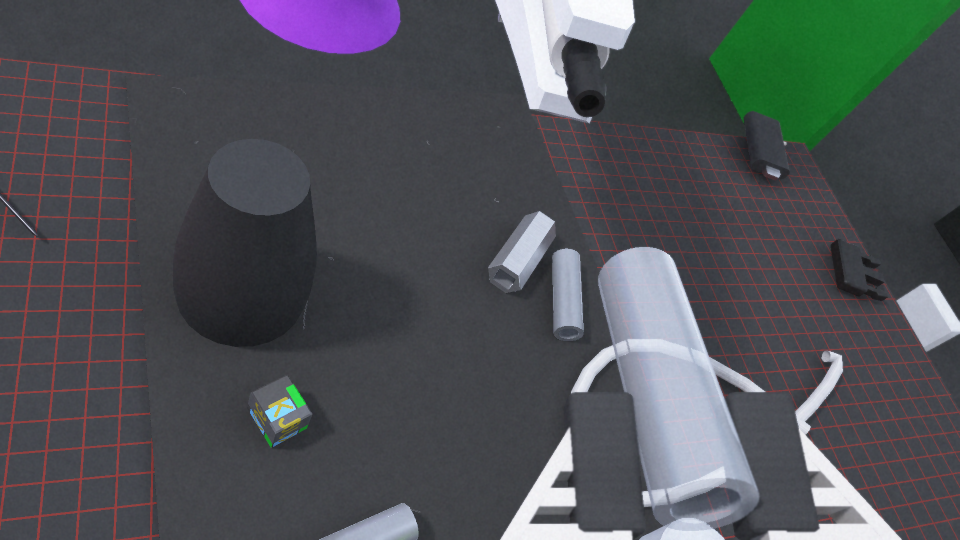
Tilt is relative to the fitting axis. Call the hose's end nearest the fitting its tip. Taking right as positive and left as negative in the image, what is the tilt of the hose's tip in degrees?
-3°
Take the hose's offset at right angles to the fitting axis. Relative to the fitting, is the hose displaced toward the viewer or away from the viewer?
Away from the viewer
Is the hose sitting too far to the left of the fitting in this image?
No
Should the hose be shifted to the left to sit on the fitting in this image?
Yes
